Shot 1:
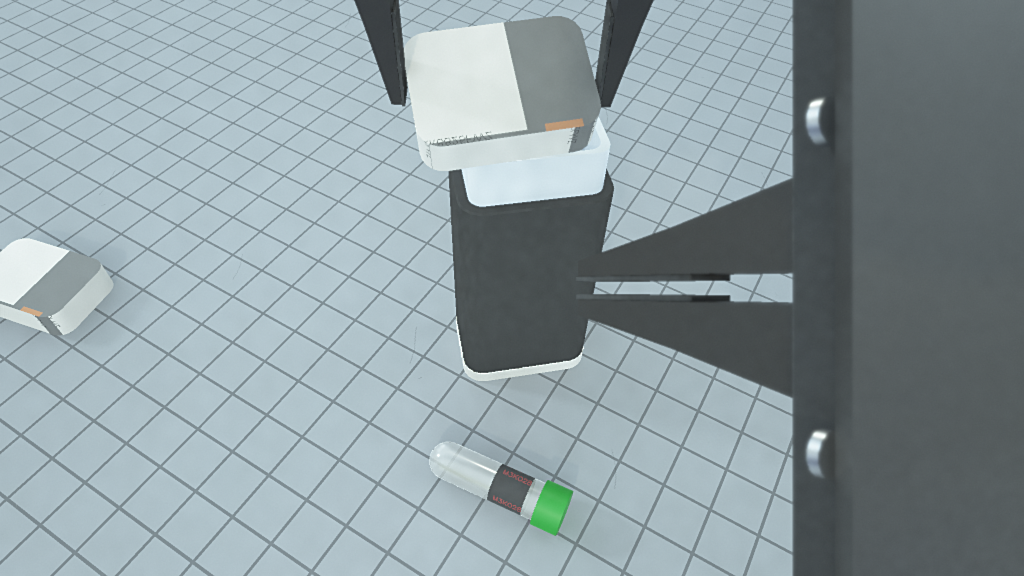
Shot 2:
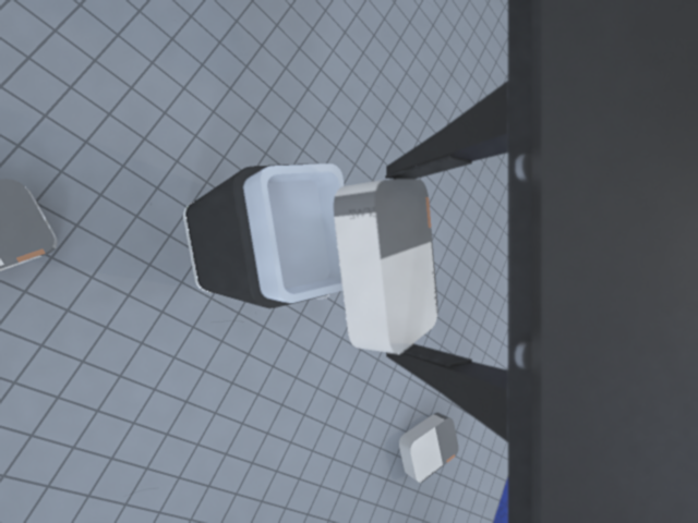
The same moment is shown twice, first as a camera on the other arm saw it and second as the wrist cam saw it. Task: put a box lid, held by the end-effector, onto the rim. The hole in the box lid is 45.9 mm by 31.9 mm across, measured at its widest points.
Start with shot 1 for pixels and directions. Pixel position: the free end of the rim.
[532, 127]

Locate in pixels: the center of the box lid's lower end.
[499, 107]

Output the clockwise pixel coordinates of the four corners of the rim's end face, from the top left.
[454, 104], [588, 92], [614, 151], [469, 166]

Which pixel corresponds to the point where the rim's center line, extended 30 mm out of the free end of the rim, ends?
[537, 39]

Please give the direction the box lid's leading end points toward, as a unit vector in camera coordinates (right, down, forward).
[-0.05, 0.30, 0.95]

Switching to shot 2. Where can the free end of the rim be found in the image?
[312, 231]

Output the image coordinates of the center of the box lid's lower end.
[372, 262]

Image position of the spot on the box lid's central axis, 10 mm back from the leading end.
[399, 261]

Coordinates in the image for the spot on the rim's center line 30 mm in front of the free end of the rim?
[362, 223]

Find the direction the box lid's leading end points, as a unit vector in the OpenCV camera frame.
[-0.81, 0.01, 0.58]

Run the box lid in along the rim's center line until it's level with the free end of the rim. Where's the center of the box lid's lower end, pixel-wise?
[344, 262]

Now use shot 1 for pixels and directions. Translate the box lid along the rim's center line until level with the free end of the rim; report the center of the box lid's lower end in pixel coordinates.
[499, 153]

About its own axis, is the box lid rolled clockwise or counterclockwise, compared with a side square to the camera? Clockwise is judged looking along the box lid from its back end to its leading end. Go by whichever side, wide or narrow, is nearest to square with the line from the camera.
counterclockwise

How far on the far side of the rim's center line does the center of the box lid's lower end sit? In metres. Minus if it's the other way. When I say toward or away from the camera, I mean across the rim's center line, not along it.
-0.0135

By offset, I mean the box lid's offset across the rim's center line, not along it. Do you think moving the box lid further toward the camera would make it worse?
Yes

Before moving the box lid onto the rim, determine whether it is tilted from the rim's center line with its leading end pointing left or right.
left

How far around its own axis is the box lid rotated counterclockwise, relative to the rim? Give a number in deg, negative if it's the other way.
+1

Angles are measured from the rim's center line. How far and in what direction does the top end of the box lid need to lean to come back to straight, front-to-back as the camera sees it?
22° away from the camera

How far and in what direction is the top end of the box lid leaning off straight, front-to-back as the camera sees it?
22° toward the camera

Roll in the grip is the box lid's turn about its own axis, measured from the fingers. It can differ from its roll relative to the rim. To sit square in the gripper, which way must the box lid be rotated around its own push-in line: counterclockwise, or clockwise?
It must be rotated clockwise, by 10 degrees.

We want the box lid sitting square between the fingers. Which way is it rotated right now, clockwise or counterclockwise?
Right now it's rotated counterclockwise, by 10°.
